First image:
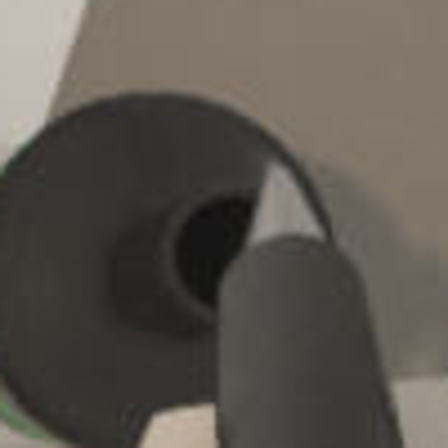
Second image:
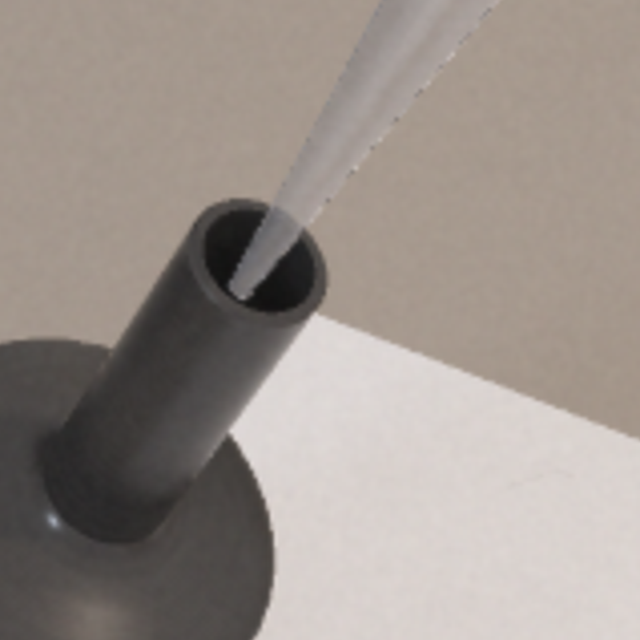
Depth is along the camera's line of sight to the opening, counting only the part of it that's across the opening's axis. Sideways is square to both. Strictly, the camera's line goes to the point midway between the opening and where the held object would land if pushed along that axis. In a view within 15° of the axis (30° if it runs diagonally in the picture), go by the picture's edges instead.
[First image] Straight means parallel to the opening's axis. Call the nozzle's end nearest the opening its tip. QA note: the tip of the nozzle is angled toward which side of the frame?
Right
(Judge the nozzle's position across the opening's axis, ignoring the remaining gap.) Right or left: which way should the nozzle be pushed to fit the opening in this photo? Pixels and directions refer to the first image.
It should be pushed to the left.
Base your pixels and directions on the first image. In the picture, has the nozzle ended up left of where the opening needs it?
No
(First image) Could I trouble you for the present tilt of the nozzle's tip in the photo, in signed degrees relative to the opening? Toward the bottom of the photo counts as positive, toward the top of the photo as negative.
-18°
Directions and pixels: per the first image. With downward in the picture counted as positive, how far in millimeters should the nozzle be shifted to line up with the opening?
+8.4 mm
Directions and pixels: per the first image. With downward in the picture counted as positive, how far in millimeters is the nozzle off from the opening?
-8.4 mm
